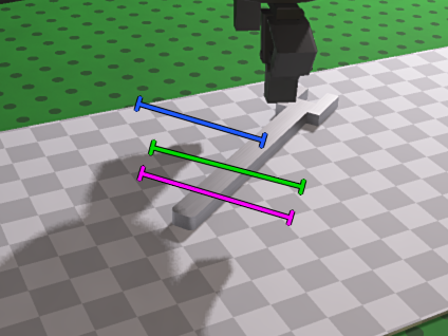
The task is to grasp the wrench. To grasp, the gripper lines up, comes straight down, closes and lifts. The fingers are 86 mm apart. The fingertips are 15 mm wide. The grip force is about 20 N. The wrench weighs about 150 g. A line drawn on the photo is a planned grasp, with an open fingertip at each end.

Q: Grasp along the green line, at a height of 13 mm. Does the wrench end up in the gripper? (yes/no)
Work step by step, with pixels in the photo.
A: Open fingertips: [152, 147] and [302, 186]
Way in: clear.
Between the pads: nothing. They close 5 mm short of it.
Answer: no
